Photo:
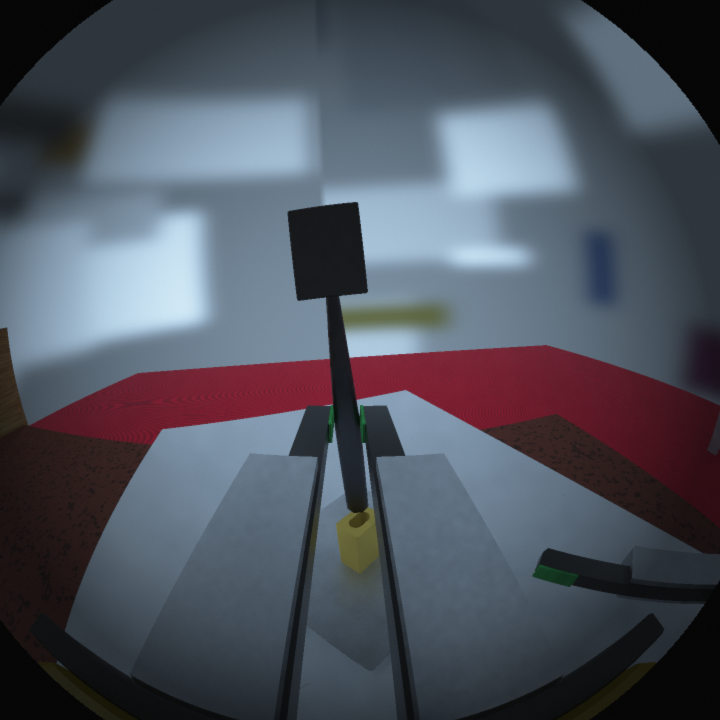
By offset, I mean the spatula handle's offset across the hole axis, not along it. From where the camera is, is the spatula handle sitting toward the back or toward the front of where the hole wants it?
back
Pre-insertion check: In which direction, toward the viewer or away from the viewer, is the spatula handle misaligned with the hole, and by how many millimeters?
Away from the viewer, 3.7 mm
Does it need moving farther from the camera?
No.
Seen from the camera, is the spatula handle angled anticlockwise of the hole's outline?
No
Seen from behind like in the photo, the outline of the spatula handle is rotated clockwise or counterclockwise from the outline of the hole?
clockwise
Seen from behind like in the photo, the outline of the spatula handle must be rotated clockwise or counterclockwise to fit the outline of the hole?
counterclockwise
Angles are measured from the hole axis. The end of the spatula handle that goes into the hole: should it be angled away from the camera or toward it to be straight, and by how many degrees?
Toward the camera, 3°
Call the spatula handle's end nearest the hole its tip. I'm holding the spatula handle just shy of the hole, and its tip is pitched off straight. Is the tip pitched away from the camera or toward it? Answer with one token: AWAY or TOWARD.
AWAY
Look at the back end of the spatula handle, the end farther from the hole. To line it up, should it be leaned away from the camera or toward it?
Away
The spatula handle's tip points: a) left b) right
b
